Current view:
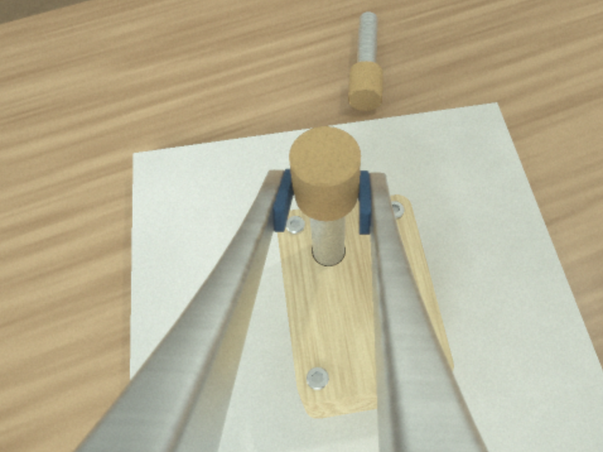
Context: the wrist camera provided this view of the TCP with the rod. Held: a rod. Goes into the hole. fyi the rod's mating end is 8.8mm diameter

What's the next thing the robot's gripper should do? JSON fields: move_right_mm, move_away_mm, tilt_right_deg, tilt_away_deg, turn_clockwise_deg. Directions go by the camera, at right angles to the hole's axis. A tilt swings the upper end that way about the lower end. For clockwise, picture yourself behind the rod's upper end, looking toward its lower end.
{"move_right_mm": 0.0, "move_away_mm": 0.2, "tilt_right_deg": 0, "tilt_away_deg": 0, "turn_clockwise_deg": 0}

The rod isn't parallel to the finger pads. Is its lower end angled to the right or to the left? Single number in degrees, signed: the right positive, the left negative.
0

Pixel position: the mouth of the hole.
[328, 250]

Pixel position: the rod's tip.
[328, 251]

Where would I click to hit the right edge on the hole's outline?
[345, 249]

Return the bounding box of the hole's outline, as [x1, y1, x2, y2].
[311, 235, 345, 266]

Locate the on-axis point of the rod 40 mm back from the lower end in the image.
[325, 176]

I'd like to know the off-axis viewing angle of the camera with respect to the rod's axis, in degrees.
24 deg

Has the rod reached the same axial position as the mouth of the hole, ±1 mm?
Yes

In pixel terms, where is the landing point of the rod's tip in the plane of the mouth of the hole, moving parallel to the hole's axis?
[328, 251]

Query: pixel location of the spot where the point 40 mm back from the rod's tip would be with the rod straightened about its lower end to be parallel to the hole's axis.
[325, 175]
